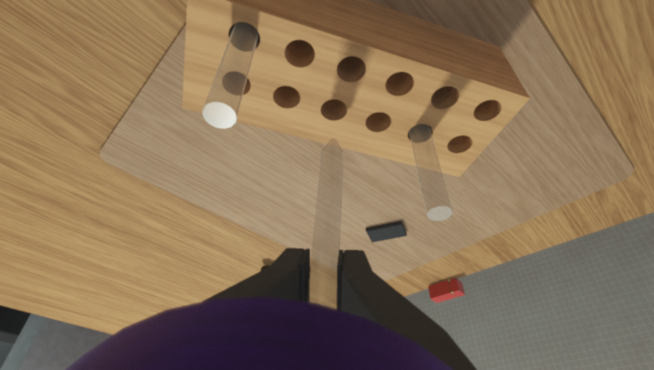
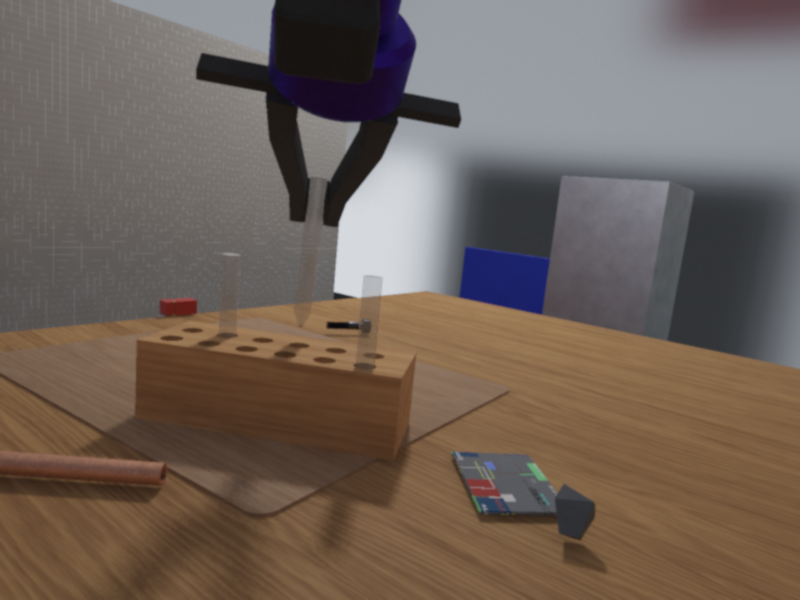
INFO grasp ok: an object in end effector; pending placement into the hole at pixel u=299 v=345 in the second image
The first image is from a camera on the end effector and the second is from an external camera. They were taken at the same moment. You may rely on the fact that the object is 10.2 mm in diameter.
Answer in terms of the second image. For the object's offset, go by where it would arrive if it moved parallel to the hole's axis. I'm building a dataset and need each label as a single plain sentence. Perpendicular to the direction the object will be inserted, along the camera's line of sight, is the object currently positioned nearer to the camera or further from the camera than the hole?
It is positioned further from the camera.
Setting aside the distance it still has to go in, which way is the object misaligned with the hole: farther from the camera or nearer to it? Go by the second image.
Farther
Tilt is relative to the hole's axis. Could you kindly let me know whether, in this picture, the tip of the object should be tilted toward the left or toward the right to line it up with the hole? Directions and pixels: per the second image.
The tip should be tilted toward the right.
